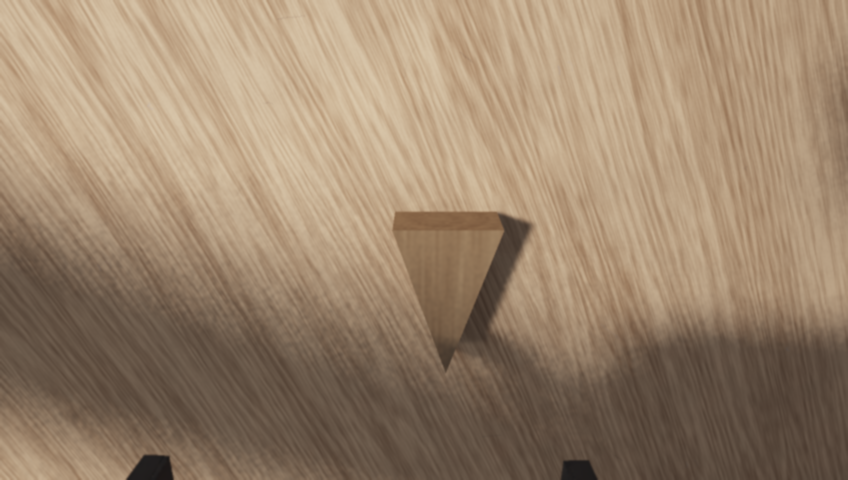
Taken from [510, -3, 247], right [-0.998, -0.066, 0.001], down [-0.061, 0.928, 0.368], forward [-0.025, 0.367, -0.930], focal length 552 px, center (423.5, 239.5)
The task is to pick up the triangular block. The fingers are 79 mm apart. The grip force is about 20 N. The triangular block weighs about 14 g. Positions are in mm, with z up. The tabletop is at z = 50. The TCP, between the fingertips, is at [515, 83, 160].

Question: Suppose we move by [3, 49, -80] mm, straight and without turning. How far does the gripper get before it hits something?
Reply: All the way
